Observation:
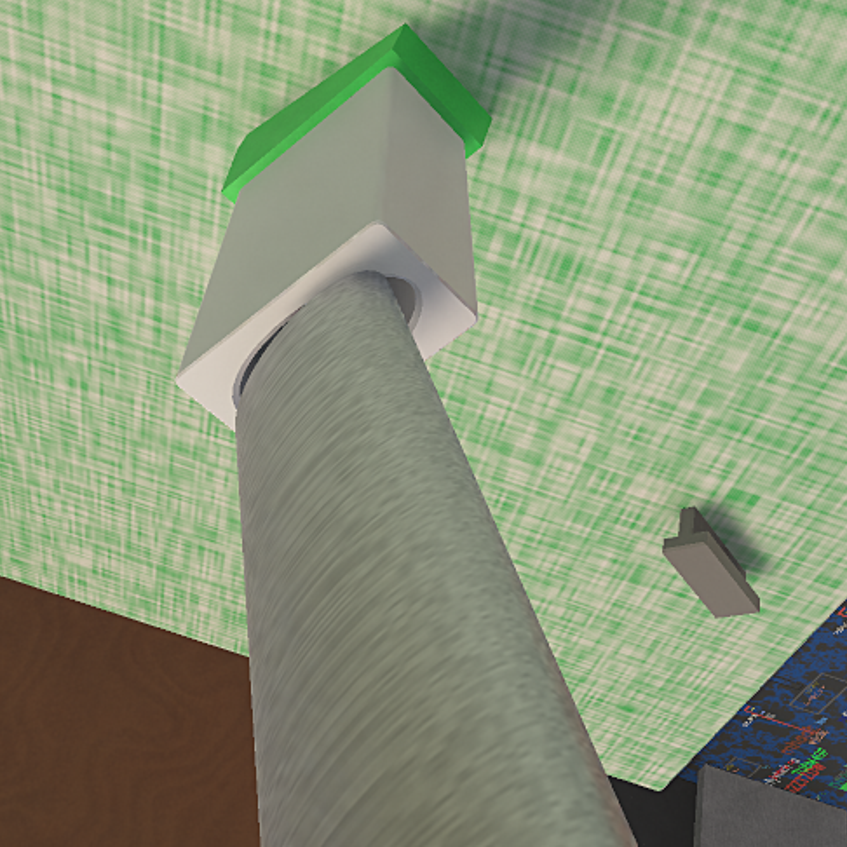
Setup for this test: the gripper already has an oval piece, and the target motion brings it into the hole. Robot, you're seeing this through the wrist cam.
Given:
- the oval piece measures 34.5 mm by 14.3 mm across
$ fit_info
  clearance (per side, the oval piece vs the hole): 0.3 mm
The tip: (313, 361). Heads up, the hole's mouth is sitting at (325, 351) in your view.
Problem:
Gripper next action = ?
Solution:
Swing the oval piece's back end 9.3° to the left and 11.0° away from the viewer, pivoting on its tip. Turn it 9.2° clockwise, as seen from its back end. Move the oval piece 1.7 mm to the right and 0.9 mm away from the viewer. Then slide it straight in.
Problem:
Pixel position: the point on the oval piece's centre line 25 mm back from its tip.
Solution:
(331, 443)
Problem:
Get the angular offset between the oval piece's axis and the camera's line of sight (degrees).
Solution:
26.1
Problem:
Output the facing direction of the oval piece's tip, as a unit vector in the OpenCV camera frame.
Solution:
[-0.25, -0.31, 0.92]
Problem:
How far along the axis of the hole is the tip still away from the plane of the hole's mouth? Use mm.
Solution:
4.4 mm
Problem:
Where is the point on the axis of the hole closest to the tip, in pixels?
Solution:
(323, 367)
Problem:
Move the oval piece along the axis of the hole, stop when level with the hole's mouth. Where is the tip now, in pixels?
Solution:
(315, 345)
